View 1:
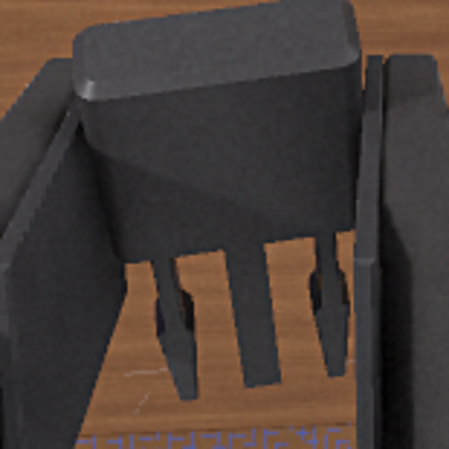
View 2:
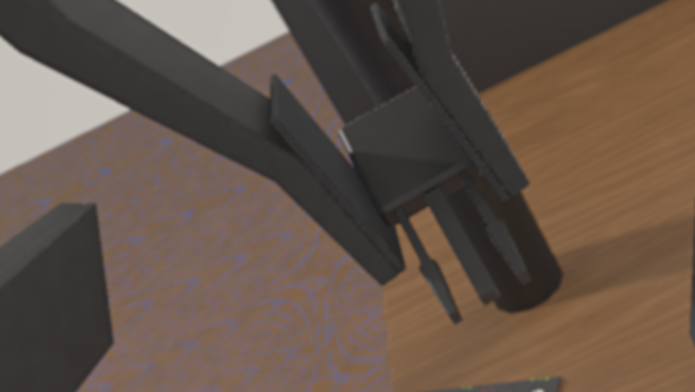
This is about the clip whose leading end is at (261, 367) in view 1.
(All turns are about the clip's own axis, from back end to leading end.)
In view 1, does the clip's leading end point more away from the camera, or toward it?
Away
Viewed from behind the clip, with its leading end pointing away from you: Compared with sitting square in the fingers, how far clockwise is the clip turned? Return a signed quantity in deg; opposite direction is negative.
-9
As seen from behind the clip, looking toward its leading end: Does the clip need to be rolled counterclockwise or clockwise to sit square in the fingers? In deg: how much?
Clockwise, 9 degrees
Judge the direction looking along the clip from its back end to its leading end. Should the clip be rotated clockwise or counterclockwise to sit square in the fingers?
Clockwise
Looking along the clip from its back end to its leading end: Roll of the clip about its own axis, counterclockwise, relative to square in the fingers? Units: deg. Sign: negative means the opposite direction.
9
